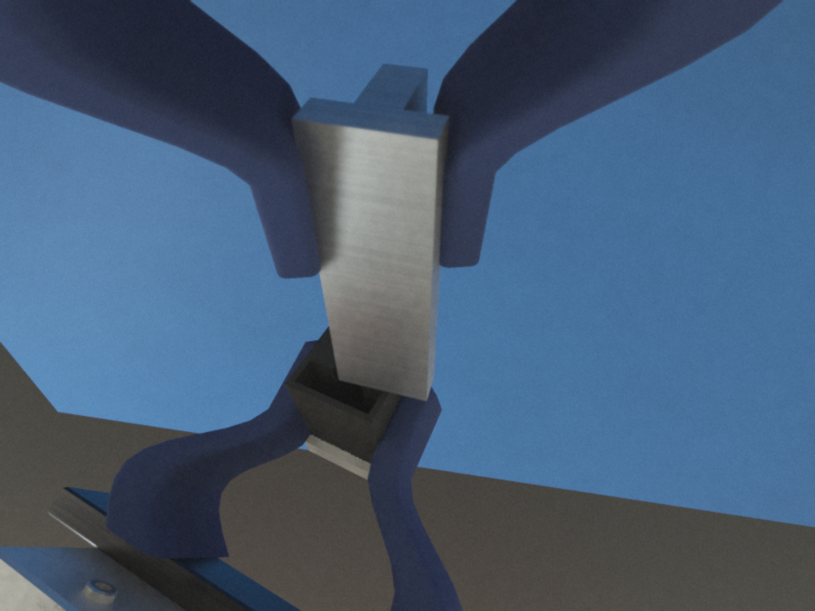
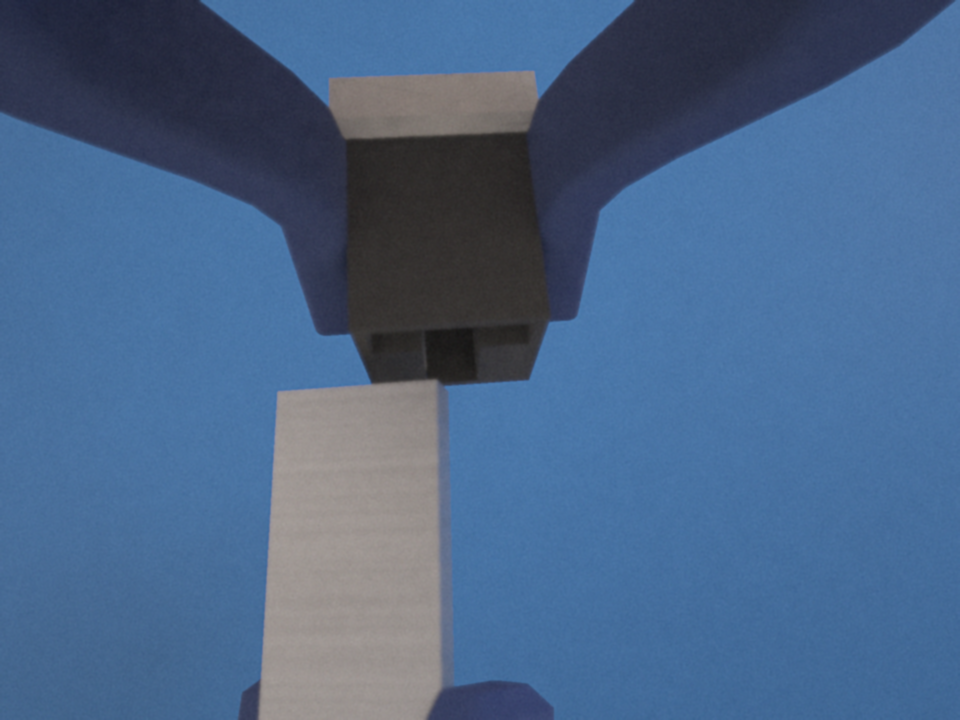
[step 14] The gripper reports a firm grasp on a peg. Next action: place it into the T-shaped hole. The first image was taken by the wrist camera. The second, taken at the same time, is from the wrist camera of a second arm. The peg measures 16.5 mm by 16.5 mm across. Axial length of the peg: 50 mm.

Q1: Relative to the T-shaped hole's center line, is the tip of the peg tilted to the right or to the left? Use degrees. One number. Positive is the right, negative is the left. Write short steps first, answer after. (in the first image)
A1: Tip at (395, 354)
50 mm back along its center line: (386, 97)
If it were straight, that would be at (350, 109)
The difference has a component of 38.2 px to the right
At about 8.59 px/mm, that's 38.2 / 8.59 = 4.4 mm
Its rear end leans asin(4.4 / 50) = 5° that way, so its tip points to the left
Final answer: -5
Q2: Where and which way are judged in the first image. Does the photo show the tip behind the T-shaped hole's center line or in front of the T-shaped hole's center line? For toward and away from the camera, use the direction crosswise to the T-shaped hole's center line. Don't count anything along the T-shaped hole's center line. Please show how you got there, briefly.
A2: The first image: tip at (395, 354), T-shaped hole at (353, 363)
The second image: tip at (382, 402), T-shaped hole at (451, 358)
Let g be the gap along the axis, d the offset away from the first image's camera, and s the offset to the right in the first image
s ≈ 8.2 mm
In the first image it looks -0.8 mm out along the axis: 0.57 g + 0.82 d - 0.06 s = -0.8
In the second image it looks 4.3 mm out along the axis: 0.94 g + 0.27 d + 0.23 s = 4.3
Solving: g = 3.3 mm, d = -2.7 mm
Final answer: in front
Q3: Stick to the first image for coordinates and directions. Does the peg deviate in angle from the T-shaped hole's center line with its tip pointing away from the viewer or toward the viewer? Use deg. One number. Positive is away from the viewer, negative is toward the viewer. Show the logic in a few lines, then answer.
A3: Tip at (395, 354)
50 mm back along its center line: (386, 97)
If it were straight, that would be at (350, 109)
The difference has a component of 6.7 px away from the viewer
At about 4.51 px/mm, that's 6.7 / 4.51 = 1.5 mm
Its rear end leans asin(1.5 / 50) = 2° that way, so its tip points toward the viewer
Final answer: -2
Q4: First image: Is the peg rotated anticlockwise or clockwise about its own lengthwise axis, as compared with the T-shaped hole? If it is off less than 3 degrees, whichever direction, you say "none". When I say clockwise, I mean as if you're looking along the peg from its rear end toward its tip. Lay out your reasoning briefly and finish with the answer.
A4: Across its tip, its midline runs from (354, 345) to (437, 364)
Matched to the T-shaped hole, that would run from (358, 339) to (434, 371)
So it's rolled about 12° anticlockwise
Final answer: anticlockwise
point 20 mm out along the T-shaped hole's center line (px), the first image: (333, 297)
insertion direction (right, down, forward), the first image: [0.08, 0.63, 0.77]
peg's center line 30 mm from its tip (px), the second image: (379, 699)
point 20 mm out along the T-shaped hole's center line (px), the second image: (465, 547)
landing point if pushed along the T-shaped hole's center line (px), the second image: (381, 373)
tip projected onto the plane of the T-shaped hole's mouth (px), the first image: (397, 364)
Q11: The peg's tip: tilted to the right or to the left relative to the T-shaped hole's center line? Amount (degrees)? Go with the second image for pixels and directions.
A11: right, 2 degrees
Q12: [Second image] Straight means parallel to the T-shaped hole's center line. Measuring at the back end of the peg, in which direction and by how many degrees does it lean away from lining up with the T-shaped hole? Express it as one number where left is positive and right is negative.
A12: +2°
